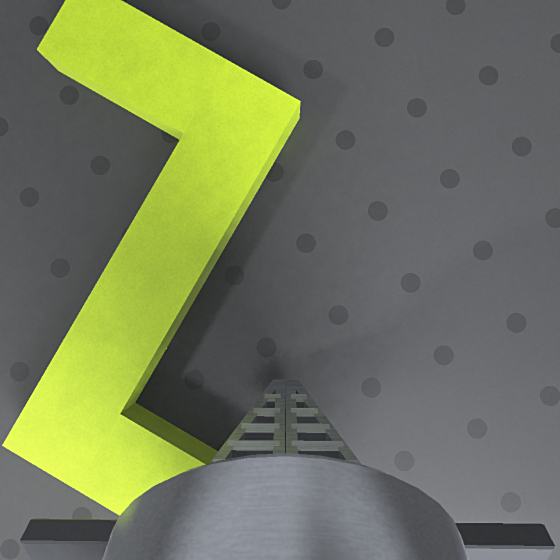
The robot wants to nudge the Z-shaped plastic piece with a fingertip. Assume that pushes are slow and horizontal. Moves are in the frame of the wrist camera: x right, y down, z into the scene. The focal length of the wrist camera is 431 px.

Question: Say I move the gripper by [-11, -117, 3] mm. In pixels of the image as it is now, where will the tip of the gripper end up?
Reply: [252, 55]

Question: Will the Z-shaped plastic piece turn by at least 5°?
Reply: Yes

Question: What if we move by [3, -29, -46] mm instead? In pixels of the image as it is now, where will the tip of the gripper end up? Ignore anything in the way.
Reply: [299, 323]

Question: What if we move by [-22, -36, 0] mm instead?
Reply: [220, 289]

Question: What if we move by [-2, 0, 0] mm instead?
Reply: [278, 395]

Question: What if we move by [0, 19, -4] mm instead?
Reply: [285, 456]

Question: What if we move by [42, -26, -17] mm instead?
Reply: [424, 326]
